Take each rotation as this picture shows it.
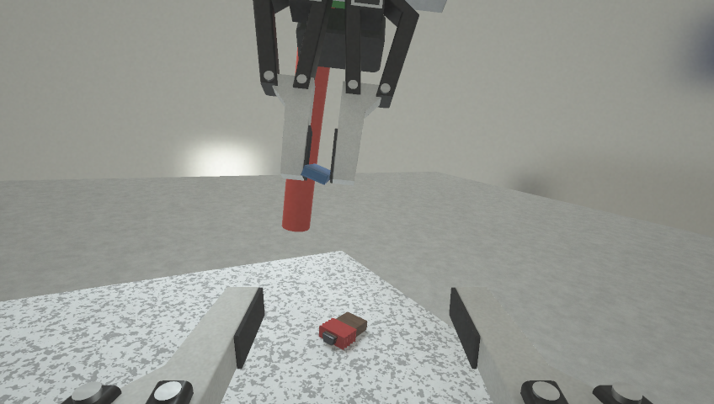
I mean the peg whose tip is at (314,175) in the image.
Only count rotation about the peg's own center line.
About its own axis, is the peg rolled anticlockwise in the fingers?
No

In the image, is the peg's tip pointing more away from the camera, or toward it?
Toward
